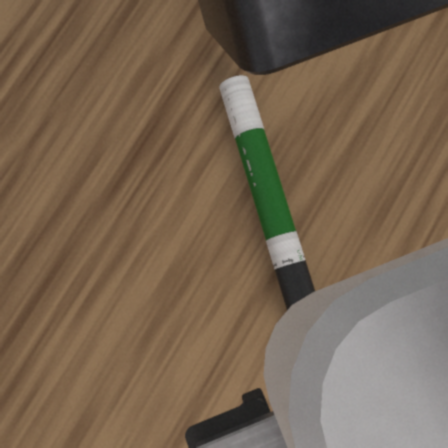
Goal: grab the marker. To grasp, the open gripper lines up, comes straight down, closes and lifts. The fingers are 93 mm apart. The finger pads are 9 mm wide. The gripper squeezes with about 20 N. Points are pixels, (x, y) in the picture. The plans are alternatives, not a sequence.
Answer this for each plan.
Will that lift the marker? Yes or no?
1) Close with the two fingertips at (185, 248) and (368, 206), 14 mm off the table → No
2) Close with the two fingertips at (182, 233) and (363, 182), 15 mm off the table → No
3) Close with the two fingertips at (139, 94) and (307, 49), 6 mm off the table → No
